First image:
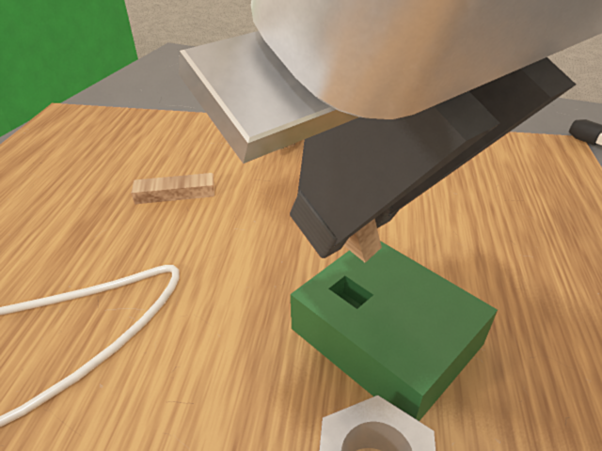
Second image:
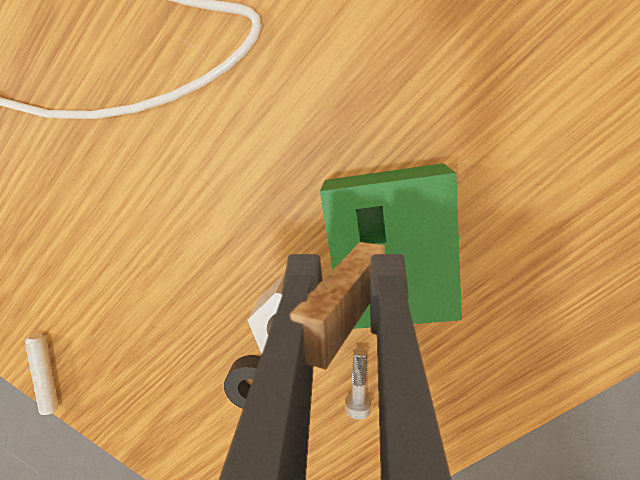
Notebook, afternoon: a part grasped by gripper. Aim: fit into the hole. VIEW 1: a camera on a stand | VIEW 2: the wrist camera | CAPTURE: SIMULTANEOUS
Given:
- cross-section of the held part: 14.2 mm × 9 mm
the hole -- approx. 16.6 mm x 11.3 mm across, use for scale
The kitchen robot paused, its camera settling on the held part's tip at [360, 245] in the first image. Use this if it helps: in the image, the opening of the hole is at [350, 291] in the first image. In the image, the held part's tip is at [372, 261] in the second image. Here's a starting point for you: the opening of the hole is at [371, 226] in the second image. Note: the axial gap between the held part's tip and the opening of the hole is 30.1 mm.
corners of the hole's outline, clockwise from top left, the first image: [328, 288], [345, 275], [373, 294], [357, 309]
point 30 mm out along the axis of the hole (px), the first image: [355, 240]
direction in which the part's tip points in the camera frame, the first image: [0.26, 0.57, 0.78]
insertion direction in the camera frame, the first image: [0.01, 0.77, 0.64]
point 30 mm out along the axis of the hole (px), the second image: [373, 252]
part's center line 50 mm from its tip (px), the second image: [307, 342]
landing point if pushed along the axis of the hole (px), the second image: [370, 233]
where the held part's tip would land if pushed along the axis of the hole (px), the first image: [355, 296]
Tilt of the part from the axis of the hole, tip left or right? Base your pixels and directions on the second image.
right
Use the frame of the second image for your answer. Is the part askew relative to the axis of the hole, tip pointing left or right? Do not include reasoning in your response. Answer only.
right
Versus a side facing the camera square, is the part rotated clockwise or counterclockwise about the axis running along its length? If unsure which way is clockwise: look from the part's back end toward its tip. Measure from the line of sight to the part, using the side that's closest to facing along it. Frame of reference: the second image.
counterclockwise
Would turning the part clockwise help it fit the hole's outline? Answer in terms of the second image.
No.
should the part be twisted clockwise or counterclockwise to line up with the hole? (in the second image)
counterclockwise
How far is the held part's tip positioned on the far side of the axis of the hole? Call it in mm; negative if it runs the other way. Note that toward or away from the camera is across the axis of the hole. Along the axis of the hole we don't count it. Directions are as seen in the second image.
3.4
